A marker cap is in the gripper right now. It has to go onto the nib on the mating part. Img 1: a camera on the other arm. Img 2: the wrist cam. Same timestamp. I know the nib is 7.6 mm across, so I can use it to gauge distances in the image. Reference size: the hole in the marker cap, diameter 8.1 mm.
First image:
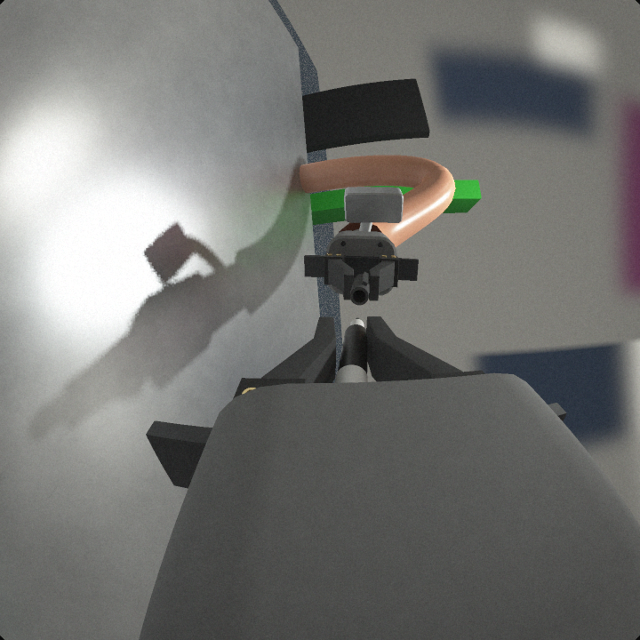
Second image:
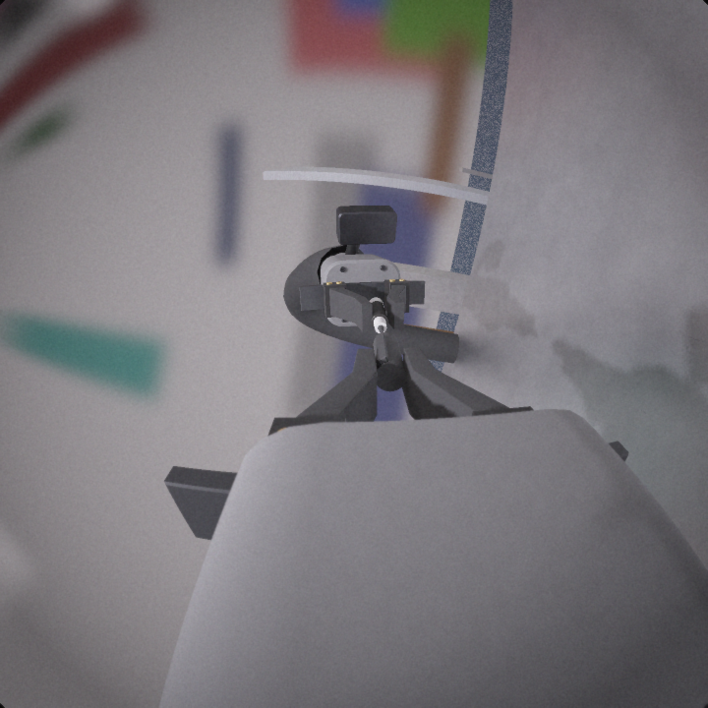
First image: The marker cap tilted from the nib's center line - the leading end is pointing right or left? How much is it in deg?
2° left

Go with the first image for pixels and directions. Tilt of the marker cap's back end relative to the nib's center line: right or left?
right

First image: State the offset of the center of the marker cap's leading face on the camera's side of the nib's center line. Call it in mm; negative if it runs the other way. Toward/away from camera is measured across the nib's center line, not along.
+3.7

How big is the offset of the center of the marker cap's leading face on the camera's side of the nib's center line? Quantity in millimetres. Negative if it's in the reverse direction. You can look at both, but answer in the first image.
+3.7

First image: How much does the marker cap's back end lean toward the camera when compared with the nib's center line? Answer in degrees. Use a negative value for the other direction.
0

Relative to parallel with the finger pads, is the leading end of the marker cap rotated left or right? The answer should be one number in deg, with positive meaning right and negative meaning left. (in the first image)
-3
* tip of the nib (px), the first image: [357, 319]
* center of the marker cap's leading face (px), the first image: [359, 296]
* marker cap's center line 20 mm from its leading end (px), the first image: [360, 287]
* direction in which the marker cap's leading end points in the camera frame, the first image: [-0.18, 0.38, -0.91]
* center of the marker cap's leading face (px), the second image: [385, 343]
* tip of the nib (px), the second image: [381, 331]
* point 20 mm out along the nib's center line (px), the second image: [384, 345]
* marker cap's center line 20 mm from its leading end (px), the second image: [388, 361]
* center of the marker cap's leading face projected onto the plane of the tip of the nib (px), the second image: [381, 325]
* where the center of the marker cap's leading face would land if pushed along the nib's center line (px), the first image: [357, 312]

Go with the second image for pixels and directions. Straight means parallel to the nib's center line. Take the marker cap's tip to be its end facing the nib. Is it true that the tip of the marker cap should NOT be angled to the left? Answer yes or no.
no

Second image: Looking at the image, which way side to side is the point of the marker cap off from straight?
Right
